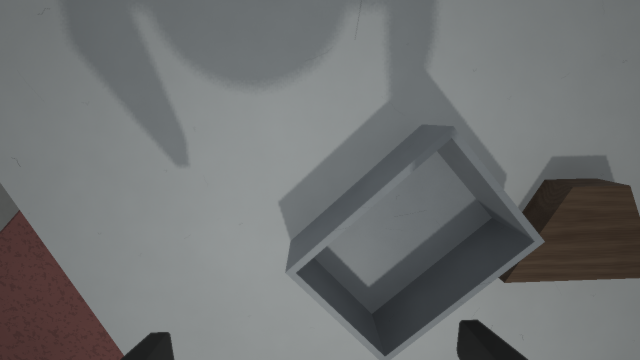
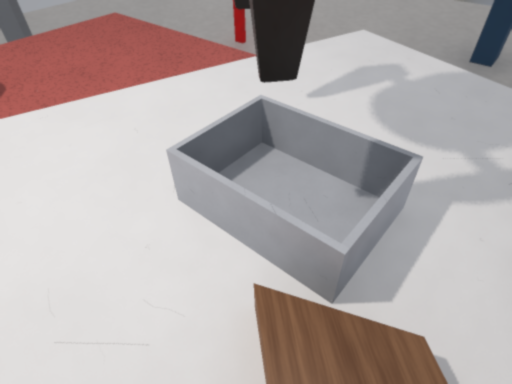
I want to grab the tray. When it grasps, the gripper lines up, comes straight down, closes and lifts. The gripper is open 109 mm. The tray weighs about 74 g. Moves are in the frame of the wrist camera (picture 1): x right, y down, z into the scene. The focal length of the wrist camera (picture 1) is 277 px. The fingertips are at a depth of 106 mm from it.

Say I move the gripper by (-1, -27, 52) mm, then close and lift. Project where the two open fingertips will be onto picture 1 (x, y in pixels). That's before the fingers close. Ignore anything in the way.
(219, 244) and (410, 237)

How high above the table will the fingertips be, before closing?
27 mm

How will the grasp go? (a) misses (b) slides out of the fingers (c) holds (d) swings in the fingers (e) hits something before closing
c

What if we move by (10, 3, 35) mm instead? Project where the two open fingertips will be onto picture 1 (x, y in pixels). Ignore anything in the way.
(229, 311) and (442, 303)
